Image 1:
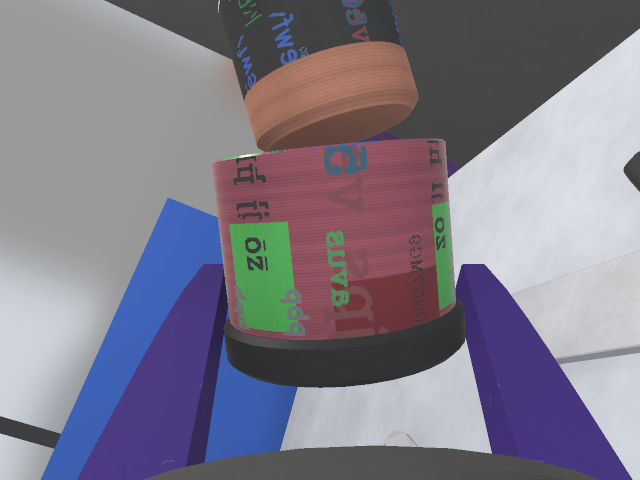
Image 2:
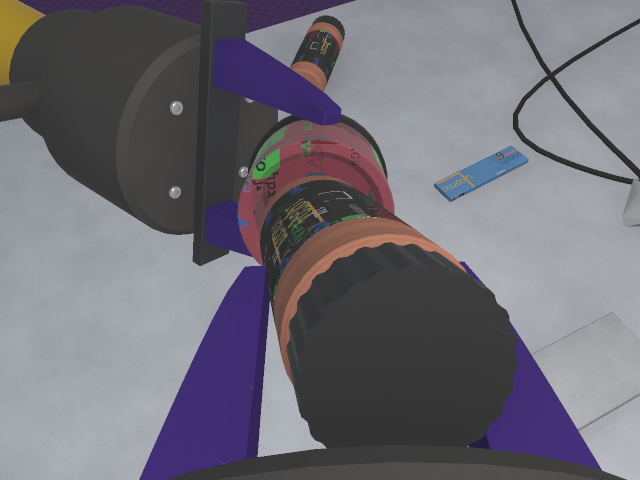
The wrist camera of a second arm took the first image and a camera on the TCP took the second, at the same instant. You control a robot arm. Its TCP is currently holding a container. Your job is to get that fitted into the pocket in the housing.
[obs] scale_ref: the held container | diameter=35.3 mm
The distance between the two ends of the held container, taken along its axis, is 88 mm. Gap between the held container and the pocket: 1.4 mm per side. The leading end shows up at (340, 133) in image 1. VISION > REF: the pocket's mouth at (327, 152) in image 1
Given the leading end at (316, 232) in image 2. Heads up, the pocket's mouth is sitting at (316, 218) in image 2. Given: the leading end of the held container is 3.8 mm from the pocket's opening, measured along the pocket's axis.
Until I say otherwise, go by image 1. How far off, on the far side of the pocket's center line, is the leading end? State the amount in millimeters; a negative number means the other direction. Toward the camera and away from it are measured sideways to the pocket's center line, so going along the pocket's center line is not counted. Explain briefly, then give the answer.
Image 1: leading end at (340, 133), pocket at (327, 152)
Image 2: leading end at (316, 232), pocket at (316, 218)
Let g be the gap along the axis, d the offset away from image 1's camera, and s the offset to the right in image 1
s ≈ 3.0 mm
In image 1 it looks 3.7 mm out along the axis: 1.0 g - 0.05 d = 3.7
In image 2 it looks 0.3 mm across the axis (right is positive): 0.99 d - 0.14 s = 0.3
Solving: g = 3.7 mm, d = 0.7 mm
So: +0.7

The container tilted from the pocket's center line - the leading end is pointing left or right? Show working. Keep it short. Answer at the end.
Leading end at (340, 133)
20 mm back along its center line: (314, 43)
If it were straight, that would be at (331, 35)
The difference has a component of 17.9 px left
At about 4.77 px/mm, that's 17.9 / 4.77 = 3.8 mm
Its rear end leans asin(3.8 / 20) = 11° that way, so its leading end points right
So: right

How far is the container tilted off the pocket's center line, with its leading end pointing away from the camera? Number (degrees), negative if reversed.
-8

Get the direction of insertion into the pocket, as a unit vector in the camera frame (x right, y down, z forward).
[0.09, 0.99, 0.11]

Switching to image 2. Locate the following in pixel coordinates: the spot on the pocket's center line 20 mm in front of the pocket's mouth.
(315, 245)

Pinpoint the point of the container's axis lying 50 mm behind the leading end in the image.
(352, 287)

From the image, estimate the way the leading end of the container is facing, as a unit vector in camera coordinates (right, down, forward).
[-0.16, -0.25, 0.96]

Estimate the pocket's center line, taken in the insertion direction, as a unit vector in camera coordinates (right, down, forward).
[0.01, -0.40, 0.91]

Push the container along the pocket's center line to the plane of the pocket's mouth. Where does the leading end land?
(316, 227)

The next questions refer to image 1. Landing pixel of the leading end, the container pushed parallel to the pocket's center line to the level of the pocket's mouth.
(341, 151)
